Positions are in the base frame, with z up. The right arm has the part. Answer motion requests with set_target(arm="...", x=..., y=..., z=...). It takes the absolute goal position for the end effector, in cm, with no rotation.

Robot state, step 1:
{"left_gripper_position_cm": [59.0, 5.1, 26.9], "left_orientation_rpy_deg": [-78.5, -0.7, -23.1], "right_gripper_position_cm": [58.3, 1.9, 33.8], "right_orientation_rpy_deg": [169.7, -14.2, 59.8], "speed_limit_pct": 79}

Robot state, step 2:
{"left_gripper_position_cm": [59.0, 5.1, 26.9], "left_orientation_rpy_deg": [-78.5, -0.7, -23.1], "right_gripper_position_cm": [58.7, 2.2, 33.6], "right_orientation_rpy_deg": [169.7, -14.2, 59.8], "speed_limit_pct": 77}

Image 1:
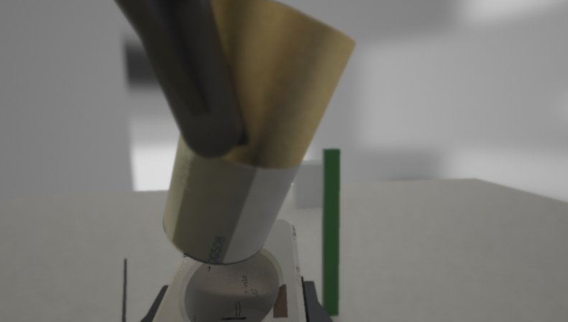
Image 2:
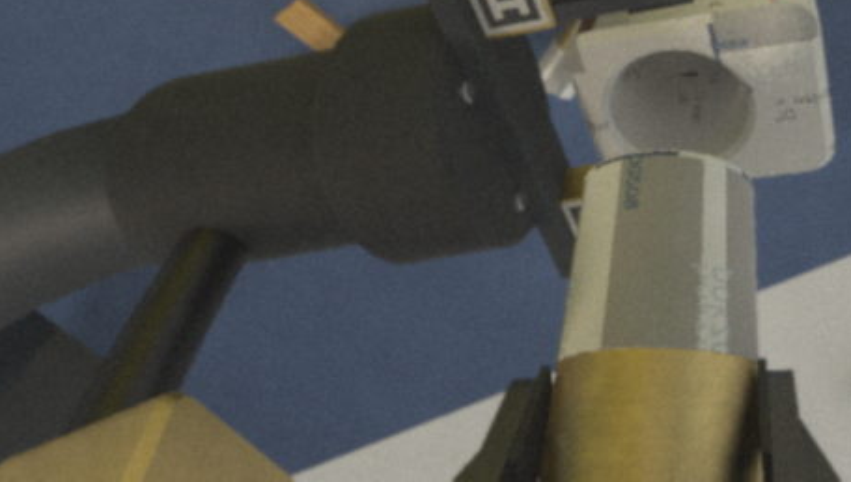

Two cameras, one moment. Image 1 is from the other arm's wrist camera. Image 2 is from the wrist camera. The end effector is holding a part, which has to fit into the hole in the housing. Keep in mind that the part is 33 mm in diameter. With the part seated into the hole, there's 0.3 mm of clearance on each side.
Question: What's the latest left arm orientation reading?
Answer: [-78.5, -0.7, -23.1]

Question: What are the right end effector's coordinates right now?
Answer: [58.7, 2.2, 33.6]

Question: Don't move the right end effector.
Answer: set_target(arm="right", x=58.7, y=2.2, z=33.6)
